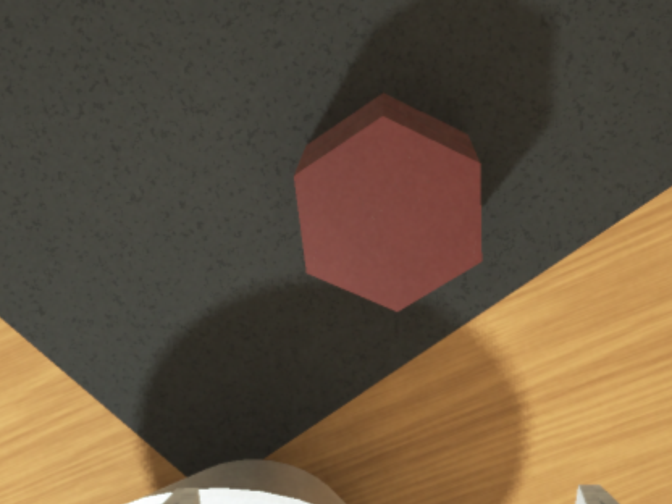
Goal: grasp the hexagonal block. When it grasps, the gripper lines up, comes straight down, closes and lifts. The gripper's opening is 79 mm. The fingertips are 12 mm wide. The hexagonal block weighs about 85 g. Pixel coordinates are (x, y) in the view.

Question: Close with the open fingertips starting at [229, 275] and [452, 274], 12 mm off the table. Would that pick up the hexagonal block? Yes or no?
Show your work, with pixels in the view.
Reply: Way in: clear.
The fingers overlap it by 23 mm from their tips.
They meet a corner or a slope.
That's too steep for friction to hold.
Answer: No
